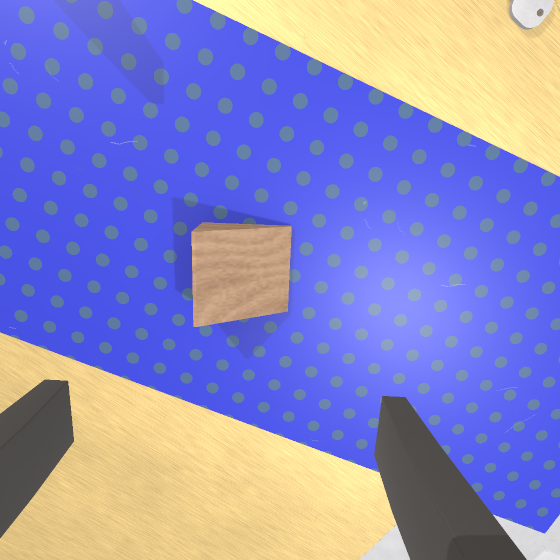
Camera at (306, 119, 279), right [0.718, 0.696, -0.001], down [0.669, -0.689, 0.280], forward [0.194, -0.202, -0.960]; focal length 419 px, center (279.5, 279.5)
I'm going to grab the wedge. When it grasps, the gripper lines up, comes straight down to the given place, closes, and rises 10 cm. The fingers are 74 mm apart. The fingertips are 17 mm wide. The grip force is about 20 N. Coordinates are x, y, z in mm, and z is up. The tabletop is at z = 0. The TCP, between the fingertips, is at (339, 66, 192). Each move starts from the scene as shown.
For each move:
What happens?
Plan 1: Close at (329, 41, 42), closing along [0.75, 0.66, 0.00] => The fingers miss it, and close on air.
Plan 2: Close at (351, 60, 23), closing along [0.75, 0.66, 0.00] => A finger hits the wedge on the way in.
